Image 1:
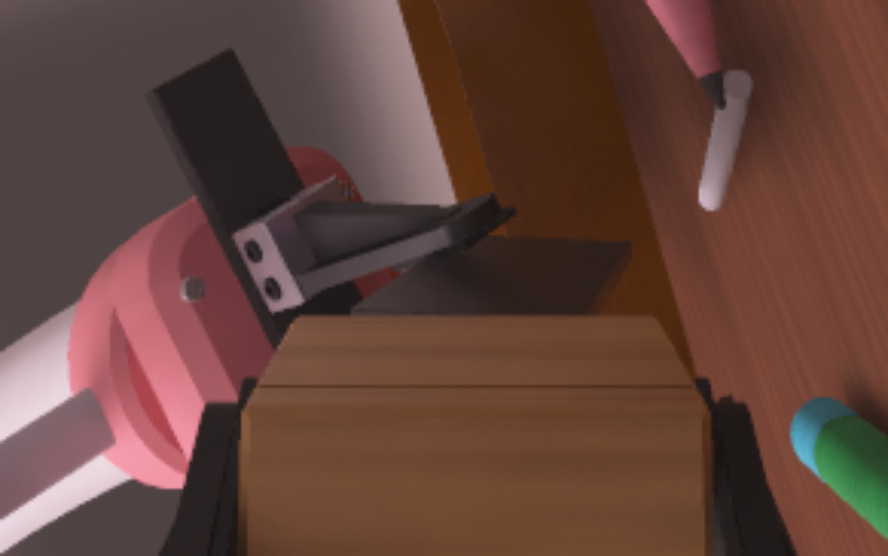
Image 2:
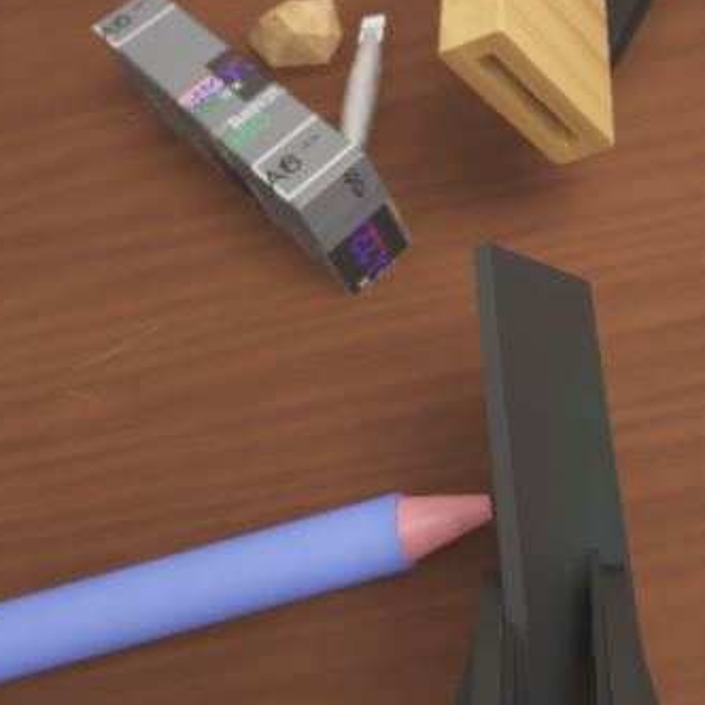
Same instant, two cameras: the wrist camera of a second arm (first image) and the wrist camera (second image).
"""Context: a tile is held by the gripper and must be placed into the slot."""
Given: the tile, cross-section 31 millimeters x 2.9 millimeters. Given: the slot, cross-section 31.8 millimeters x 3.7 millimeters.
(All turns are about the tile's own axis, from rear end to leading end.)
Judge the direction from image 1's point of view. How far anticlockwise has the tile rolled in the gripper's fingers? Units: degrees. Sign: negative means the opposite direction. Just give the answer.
-30

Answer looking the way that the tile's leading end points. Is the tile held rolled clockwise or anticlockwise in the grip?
Anticlockwise

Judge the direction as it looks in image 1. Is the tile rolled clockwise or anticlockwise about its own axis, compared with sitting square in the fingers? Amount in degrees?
Clockwise, 30 degrees

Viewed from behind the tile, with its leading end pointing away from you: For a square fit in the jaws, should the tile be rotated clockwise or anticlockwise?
Clockwise
